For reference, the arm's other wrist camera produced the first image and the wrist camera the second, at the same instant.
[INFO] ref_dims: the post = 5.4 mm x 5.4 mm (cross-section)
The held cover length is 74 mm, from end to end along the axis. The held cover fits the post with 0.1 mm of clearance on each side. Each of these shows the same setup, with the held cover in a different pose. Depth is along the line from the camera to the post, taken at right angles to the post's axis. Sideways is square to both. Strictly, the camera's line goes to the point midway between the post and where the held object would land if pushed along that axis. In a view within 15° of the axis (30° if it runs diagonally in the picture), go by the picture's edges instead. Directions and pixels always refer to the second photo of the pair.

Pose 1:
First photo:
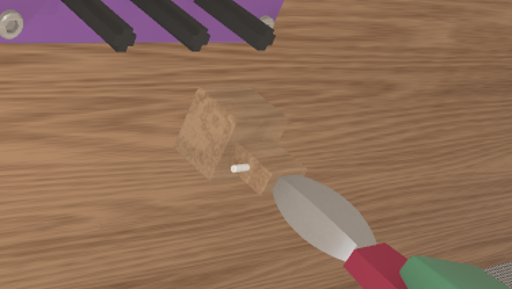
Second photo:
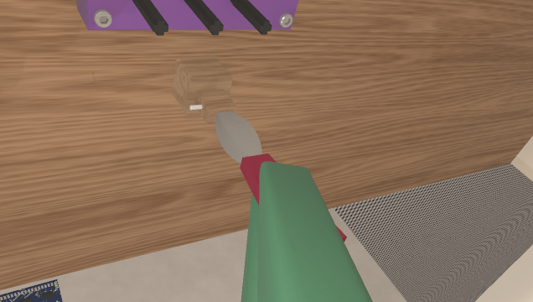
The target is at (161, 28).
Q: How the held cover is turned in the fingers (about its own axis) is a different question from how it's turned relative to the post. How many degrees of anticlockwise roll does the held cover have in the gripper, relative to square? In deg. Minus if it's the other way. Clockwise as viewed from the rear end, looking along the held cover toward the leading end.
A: 0.0
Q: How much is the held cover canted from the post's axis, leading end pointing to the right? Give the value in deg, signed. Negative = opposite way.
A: 0.0
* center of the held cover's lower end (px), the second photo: (194, 75)
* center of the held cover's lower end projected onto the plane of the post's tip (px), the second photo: (161, 28)

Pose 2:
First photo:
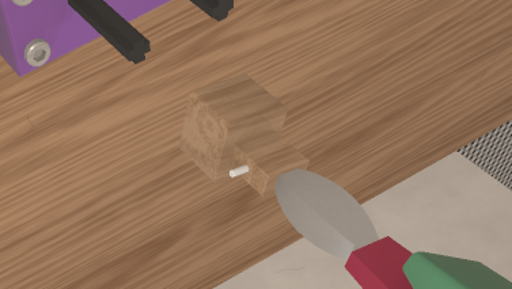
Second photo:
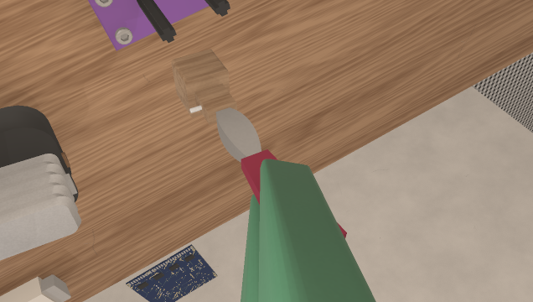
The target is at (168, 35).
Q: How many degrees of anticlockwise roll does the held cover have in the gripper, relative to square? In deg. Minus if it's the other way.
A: 14.7
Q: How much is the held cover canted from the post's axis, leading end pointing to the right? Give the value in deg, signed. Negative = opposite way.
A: 0.0
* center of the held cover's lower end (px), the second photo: (193, 72)
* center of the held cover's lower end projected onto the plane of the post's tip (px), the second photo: (164, 29)

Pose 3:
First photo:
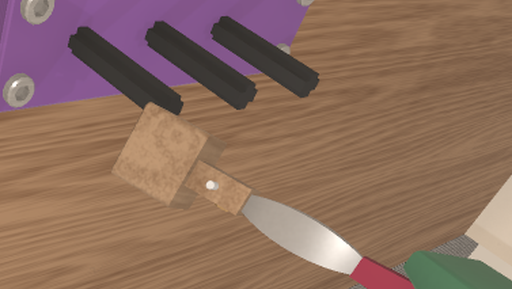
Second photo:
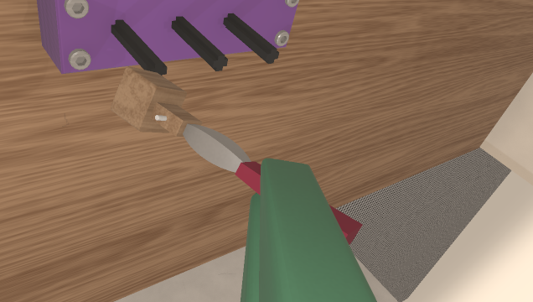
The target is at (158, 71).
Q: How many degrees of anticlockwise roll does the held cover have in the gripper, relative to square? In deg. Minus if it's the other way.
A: -25.2
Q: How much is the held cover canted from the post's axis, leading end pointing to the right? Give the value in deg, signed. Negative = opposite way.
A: -12.6
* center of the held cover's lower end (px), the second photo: (134, 90)
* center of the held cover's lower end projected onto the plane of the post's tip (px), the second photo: (130, 86)
